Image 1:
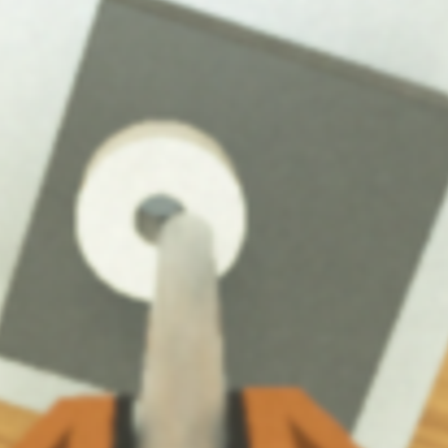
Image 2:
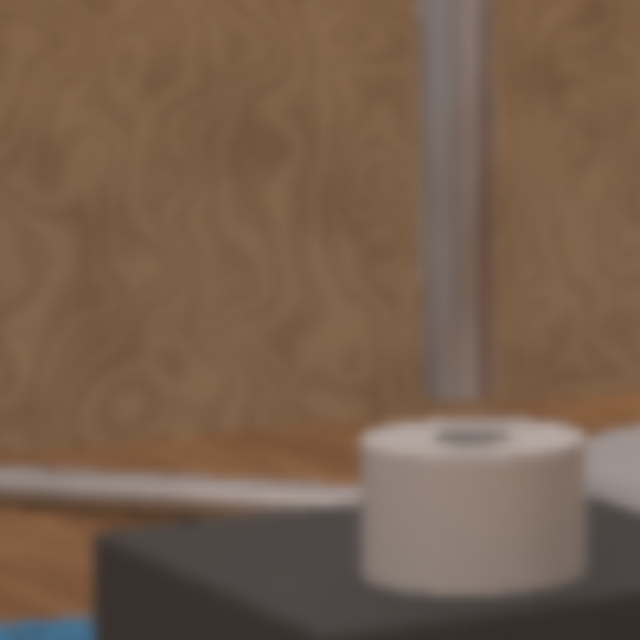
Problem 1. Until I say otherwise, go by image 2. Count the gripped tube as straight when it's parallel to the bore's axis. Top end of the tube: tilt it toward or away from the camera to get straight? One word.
away
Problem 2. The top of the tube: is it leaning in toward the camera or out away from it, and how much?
In toward the camera, 2 degrees
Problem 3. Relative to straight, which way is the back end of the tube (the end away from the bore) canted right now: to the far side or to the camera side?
Camera side
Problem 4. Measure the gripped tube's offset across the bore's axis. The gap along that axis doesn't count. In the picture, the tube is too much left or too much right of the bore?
Too much left
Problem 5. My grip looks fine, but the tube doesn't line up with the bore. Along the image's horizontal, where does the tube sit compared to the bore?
To the left of it.
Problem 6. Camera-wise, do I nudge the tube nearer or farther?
nearer
